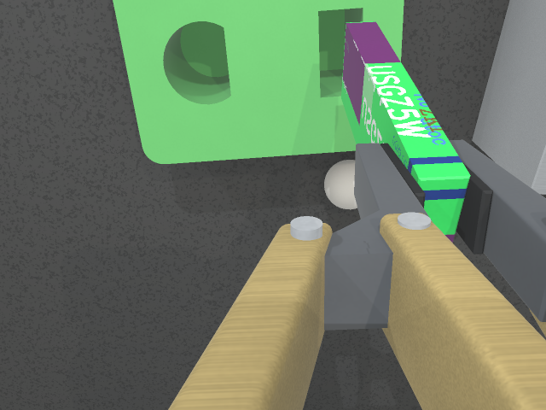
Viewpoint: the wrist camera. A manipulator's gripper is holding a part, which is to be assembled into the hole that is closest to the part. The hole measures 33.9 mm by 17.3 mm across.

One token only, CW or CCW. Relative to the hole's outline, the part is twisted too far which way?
CW
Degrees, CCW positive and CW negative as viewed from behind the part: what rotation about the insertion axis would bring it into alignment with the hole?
2°
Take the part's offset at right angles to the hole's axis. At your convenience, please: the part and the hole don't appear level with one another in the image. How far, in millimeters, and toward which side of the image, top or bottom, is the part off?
Toward the top, 4.4 mm
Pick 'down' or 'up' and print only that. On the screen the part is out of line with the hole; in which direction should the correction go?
down
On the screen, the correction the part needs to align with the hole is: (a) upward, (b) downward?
(b) downward
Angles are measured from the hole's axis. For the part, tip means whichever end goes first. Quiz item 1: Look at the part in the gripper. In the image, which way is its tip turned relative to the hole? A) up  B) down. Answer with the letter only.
A
